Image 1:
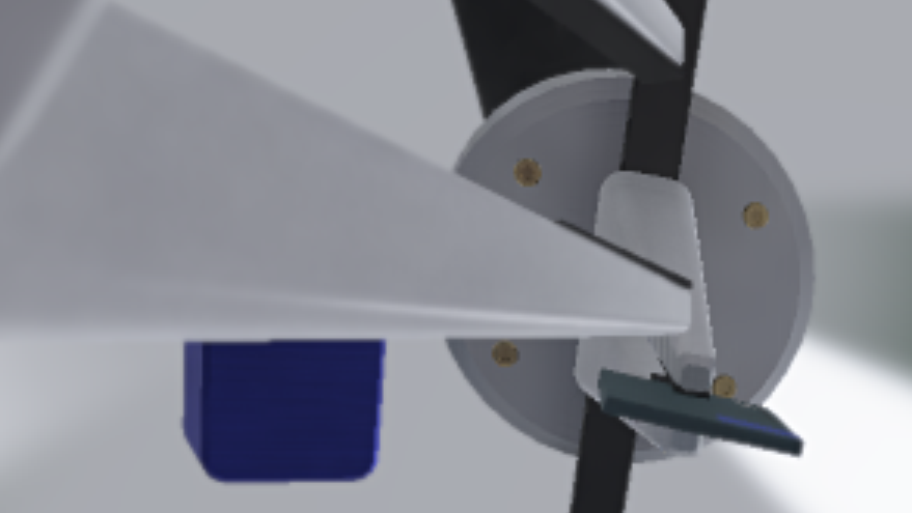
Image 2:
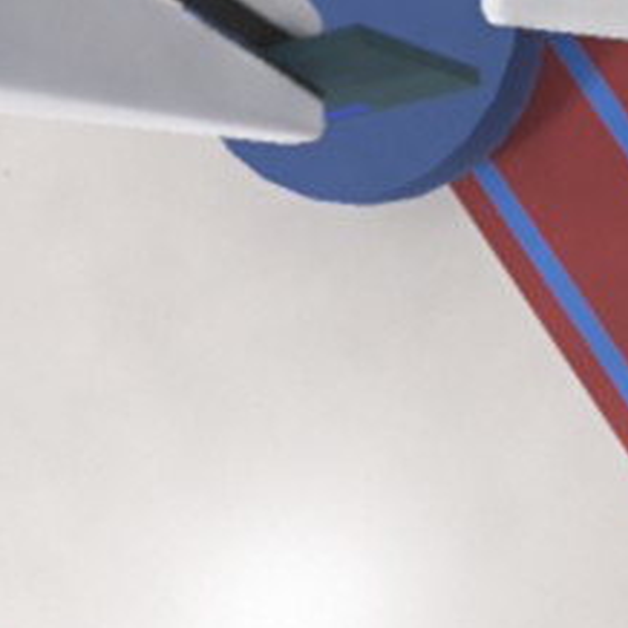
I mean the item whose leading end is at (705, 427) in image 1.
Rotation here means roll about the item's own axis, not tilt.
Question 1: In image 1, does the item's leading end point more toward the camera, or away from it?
toward
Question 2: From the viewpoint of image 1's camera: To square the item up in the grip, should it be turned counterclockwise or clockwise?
counterclockwise
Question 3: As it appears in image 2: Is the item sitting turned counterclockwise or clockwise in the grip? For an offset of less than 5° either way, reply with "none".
none
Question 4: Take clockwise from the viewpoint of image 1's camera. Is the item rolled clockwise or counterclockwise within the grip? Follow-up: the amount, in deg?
clockwise, 3.9°
